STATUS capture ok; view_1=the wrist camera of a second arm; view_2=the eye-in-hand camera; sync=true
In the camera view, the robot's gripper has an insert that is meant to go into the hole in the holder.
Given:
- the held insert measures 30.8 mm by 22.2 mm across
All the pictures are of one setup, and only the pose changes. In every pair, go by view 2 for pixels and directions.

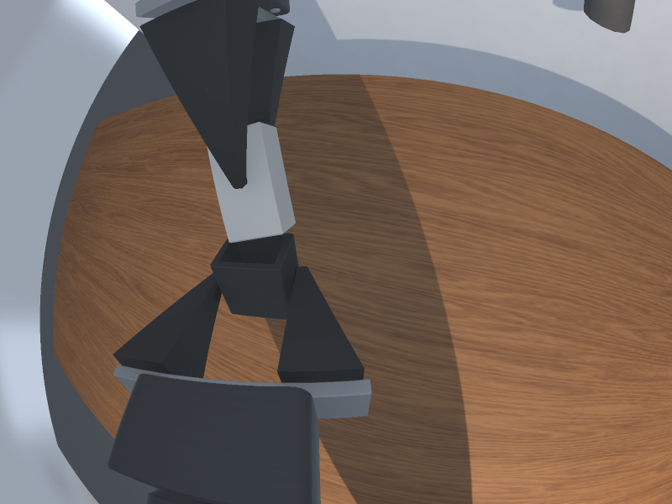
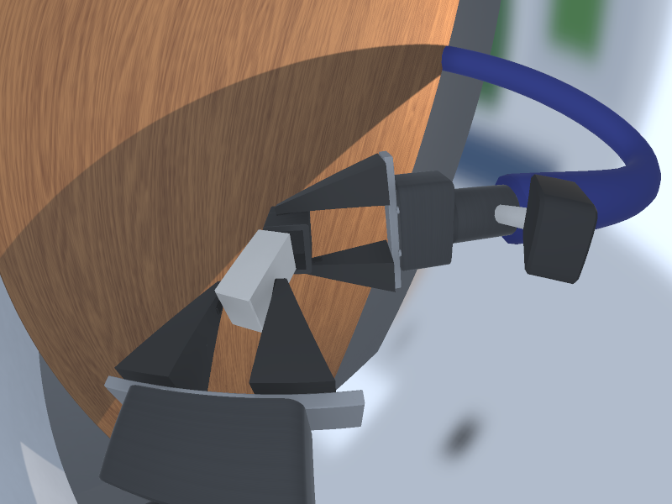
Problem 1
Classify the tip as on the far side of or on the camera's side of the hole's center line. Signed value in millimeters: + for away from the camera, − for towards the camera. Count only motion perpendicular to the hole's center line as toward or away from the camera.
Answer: -4.1

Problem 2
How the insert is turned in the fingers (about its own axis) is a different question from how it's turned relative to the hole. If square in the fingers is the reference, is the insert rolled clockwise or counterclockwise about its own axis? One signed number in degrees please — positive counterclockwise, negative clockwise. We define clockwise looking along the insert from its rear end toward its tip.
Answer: +2

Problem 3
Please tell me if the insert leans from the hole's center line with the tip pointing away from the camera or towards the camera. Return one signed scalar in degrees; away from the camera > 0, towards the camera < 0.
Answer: -15
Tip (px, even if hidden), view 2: (278, 249)

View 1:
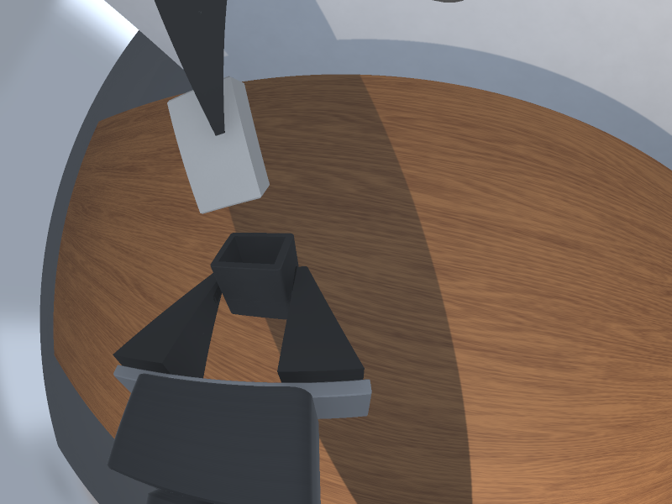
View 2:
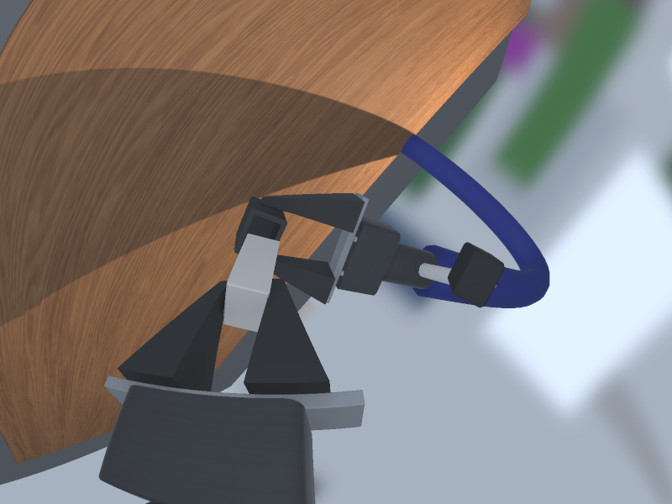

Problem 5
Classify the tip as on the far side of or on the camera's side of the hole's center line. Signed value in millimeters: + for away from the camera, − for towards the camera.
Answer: +1.6

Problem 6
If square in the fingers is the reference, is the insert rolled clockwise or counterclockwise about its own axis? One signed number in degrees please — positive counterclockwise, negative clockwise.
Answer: -20

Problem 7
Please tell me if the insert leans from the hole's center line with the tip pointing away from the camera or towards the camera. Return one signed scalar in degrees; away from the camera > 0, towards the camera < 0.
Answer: -5
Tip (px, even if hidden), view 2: (259, 255)
